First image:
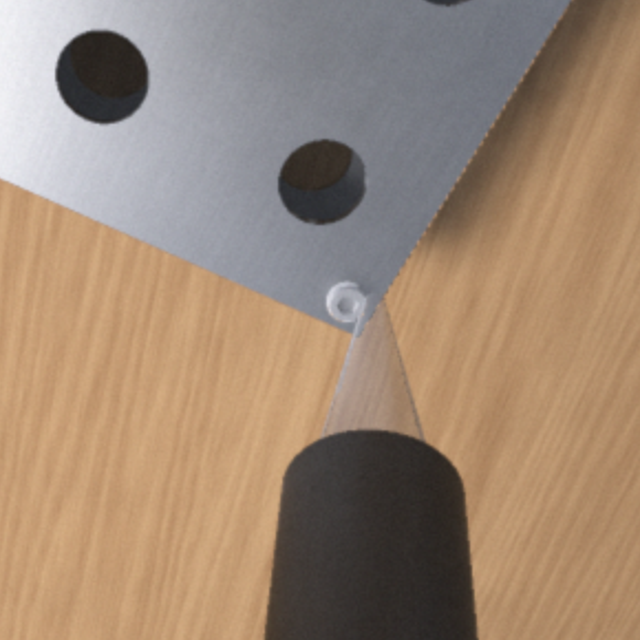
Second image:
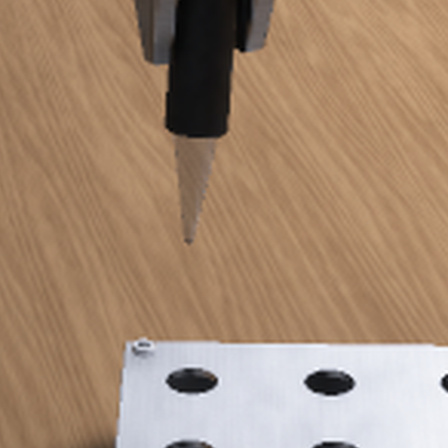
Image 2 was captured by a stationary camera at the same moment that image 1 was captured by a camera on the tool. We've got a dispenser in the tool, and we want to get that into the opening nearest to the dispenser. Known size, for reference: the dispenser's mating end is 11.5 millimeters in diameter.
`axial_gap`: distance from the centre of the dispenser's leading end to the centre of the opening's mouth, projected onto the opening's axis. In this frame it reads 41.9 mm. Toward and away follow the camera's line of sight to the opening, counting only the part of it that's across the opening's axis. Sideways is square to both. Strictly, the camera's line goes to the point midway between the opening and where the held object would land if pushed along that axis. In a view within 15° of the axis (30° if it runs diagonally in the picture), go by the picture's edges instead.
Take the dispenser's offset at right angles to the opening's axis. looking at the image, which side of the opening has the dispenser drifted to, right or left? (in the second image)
left
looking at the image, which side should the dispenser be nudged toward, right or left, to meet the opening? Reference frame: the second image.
right
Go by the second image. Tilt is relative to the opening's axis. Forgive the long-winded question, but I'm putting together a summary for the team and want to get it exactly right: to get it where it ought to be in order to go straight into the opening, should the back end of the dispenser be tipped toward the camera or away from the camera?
Toward
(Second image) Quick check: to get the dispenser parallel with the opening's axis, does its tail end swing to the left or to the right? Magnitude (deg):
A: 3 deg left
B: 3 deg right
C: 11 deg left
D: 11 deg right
A
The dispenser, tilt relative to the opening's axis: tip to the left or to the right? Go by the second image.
left
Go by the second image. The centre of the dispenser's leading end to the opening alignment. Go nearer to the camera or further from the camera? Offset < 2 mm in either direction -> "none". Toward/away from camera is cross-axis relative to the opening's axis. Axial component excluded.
none
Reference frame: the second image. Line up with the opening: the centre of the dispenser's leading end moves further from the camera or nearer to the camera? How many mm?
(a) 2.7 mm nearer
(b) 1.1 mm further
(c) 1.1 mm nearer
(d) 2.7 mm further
b
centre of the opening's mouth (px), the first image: (322, 183)
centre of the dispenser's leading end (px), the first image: (374, 300)
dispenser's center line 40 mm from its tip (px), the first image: (370, 592)
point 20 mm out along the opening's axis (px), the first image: (337, 231)
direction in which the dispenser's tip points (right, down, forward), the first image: [0.14, -0.60, 0.79]
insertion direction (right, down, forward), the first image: [0.00, -0.46, 0.89]
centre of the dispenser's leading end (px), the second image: (188, 242)
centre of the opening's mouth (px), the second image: (192, 380)
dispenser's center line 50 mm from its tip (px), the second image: (201, 48)
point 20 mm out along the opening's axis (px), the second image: (192, 315)
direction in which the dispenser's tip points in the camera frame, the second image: [-0.11, 0.96, 0.27]
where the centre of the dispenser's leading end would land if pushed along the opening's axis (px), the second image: (187, 382)
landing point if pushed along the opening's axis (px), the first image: (333, 180)
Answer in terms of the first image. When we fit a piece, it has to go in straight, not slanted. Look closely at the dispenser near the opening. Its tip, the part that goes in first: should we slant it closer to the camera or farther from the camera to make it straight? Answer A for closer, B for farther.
B
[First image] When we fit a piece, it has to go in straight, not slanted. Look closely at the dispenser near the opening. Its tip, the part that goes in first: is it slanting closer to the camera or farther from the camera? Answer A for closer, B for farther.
A
